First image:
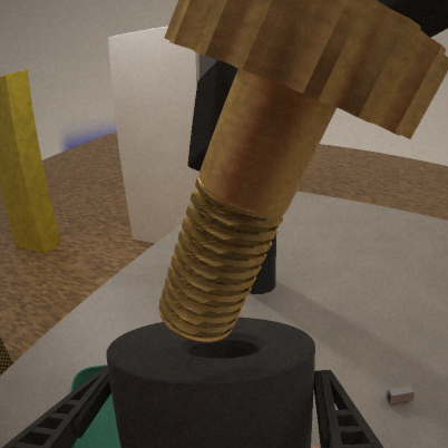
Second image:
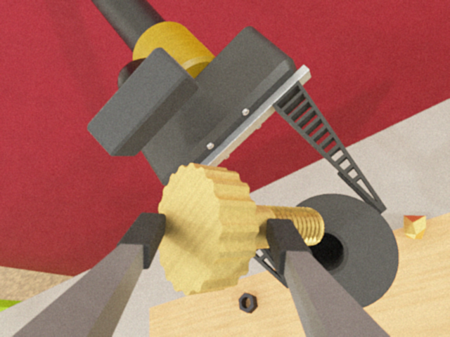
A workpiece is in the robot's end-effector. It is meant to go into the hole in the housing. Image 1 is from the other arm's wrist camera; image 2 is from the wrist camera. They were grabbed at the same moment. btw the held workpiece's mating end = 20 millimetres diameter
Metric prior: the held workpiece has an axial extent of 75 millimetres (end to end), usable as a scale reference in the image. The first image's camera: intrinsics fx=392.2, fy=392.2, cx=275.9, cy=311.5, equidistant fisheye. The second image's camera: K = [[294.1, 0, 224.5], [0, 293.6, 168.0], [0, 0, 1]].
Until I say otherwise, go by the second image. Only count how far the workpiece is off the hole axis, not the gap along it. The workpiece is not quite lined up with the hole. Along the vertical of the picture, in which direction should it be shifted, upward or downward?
Downward

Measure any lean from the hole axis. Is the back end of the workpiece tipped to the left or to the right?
left

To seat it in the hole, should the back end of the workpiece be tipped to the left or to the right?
right

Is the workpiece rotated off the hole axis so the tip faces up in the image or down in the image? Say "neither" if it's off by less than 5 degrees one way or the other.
neither

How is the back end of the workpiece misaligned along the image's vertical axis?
Tilted up

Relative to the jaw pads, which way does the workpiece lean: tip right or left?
Right
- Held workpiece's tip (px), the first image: (196, 316)
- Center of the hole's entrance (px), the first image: (223, 343)
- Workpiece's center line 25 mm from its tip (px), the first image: (227, 231)
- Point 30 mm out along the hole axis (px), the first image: (221, 240)
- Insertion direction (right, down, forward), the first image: [-0.01, 0.97, 0.23]
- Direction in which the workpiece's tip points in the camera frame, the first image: [-0.38, 0.73, 0.57]
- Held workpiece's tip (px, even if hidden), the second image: (309, 226)
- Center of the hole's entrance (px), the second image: (323, 252)
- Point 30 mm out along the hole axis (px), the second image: (322, 261)
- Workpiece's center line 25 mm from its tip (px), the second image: (276, 226)
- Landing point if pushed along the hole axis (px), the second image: (310, 225)
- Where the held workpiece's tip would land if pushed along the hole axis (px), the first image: (198, 361)
